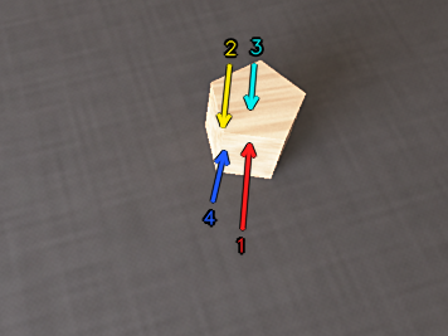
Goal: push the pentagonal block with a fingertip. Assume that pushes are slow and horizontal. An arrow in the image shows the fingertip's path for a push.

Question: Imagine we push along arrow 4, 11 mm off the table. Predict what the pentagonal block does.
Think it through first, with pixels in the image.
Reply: The push goes from (213, 200) to (224, 152).
In the image, it goes mostly up.
The center of mass is at (251, 122). Projected to the push's height, it's at (248, 132).
The push's line passes left of the center of mass.
Pushing up, left of the center of mass, turns it clockwise.
Answer: It slides, and turns clockwise by about 15° (seen from above).
